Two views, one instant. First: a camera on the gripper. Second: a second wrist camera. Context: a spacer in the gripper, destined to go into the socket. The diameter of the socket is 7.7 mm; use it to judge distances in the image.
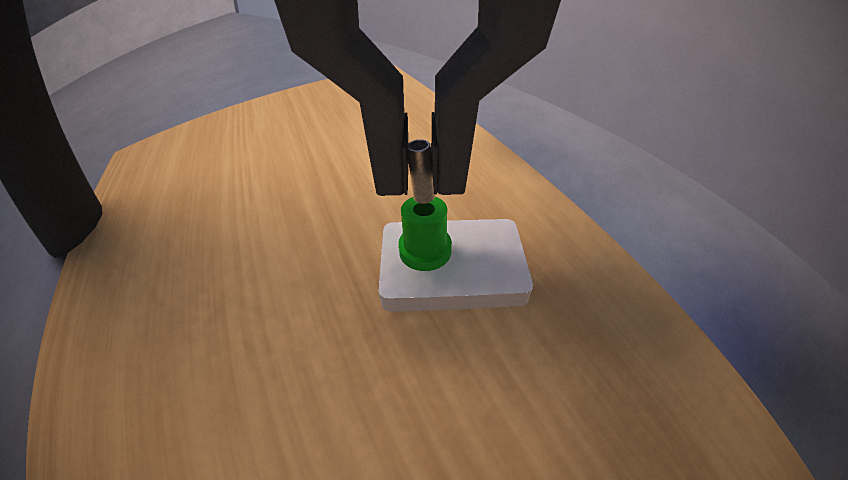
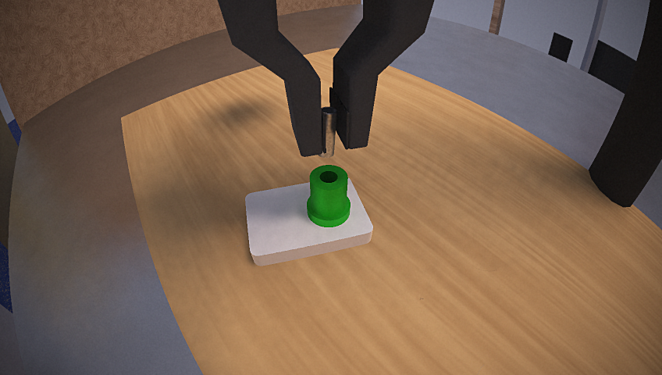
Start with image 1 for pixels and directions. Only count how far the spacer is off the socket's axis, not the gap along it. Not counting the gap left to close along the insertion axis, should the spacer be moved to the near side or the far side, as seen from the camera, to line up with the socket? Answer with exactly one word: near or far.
far
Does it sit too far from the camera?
No.
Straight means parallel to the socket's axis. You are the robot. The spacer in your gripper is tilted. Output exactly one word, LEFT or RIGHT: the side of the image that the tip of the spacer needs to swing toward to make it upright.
LEFT
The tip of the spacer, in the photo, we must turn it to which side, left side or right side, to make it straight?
left
